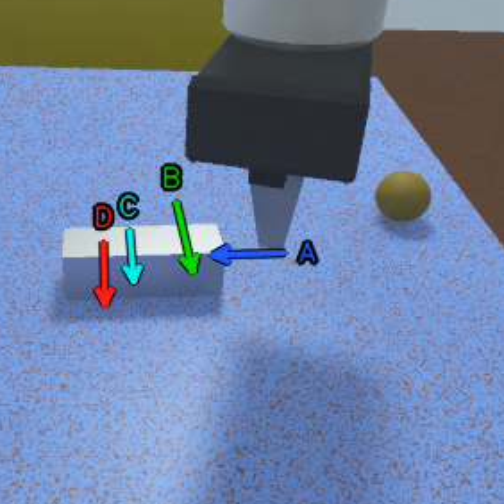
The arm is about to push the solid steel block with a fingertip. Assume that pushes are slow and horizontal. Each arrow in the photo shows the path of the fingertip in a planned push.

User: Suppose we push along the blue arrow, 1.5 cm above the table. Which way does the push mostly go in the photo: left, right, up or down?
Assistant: left

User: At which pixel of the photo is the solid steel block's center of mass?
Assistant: (142, 261)

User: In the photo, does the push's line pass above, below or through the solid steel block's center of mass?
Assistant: Through it

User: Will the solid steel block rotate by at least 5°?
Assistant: No
